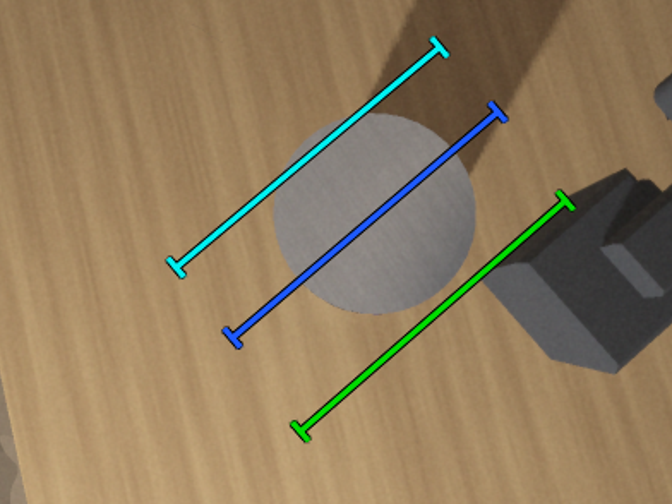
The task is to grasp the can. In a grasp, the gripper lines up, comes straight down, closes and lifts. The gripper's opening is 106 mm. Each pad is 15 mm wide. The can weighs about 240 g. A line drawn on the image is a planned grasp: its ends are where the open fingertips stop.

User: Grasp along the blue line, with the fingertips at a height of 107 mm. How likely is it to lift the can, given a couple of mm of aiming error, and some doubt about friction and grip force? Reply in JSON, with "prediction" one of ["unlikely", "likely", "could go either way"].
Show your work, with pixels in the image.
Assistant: Open fingertips: (232, 337) and (497, 112)
Way in: clear.
The fingers overlap it by 27 mm from their tips.
Width at the pads: 52 mm
Once gripped, the pads press on it head-on.
Weight: about 240 g
Center of mass: (364, 239), 1 mm horizontally from the middle of where it's gripped
The pads can hold that.
Answer: {"prediction": "likely"}
